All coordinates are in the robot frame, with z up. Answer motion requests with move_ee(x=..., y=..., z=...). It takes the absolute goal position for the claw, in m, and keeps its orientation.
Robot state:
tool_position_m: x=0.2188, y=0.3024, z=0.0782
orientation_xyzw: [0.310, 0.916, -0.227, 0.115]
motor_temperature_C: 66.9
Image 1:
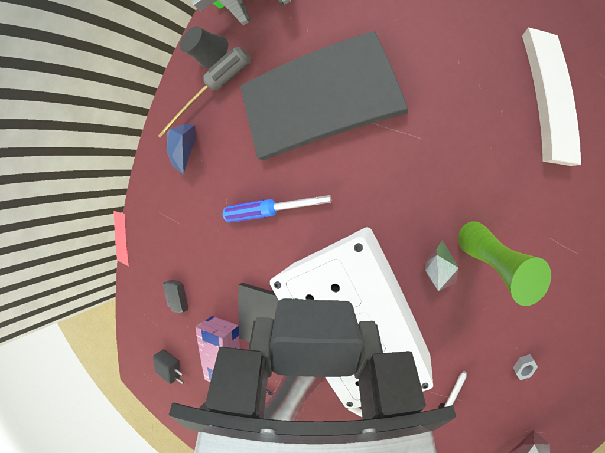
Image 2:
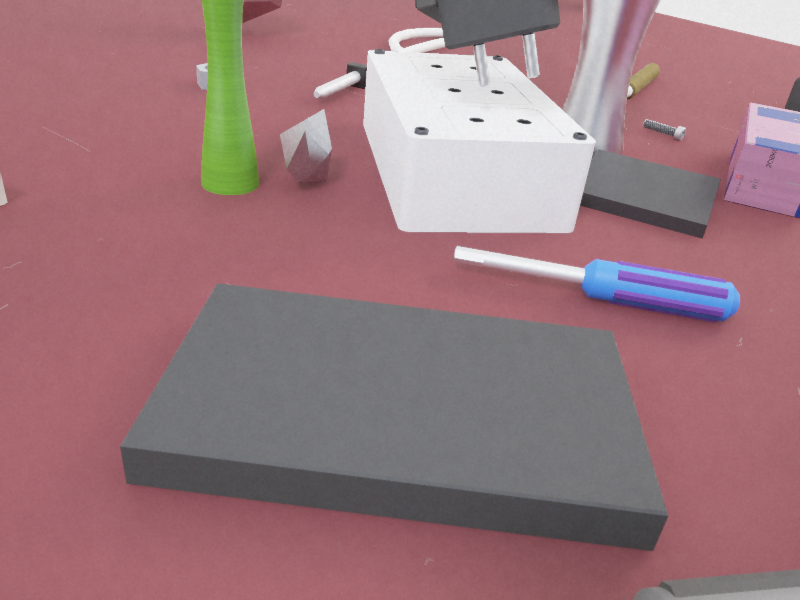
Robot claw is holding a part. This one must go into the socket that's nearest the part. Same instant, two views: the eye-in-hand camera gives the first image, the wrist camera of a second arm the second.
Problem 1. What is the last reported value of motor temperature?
66.9 C
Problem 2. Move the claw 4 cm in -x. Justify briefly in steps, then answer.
Now at x=0.2188, y=0.3024, z=0.0782
Move by x=-0.0400, y=0.0000, z=0.0000
x: 0.2188 - 0.0400 = 0.1788
y: 0.3024 + 0.0000 = 0.3024
z: 0.0782 + 0.0000 = 0.0782
Final answer: move_ee(x=0.1788, y=0.3024, z=0.0782)
